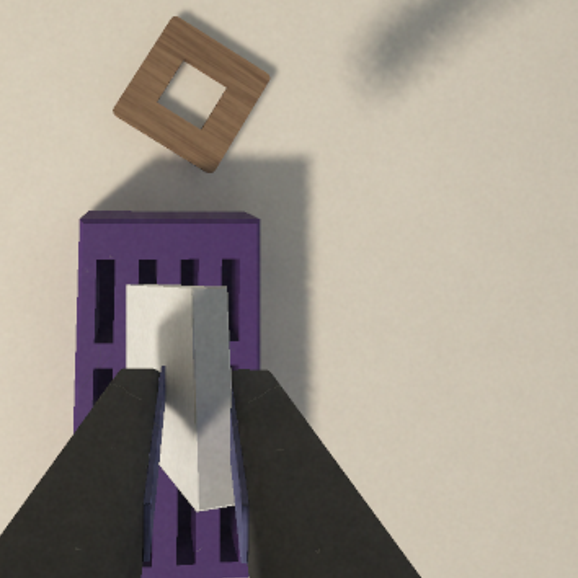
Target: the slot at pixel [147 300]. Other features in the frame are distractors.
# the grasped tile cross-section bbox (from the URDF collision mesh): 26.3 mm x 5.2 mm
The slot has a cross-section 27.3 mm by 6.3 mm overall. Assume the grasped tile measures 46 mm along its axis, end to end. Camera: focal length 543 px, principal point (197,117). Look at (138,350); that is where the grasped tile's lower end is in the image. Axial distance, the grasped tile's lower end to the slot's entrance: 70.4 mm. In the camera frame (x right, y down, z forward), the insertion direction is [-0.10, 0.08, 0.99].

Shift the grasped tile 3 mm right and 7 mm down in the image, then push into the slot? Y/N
No. Tilt the grasped tile's tail end 12° left and 11° down in the image, pivoting on its tip. Then make that move, and push it straight in.
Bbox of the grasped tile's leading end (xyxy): [125, 284, 151, 422]
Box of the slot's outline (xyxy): [137, 259, 157, 343]
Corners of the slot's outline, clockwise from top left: (138,259), (157,259), (156,342), (137,343)
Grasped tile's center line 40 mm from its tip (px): (199,384)
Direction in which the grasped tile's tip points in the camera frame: [-0.31, 0.27, 0.91]
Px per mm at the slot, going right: 3.0
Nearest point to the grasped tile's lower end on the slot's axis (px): (150,385)
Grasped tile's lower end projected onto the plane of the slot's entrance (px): (139,279)
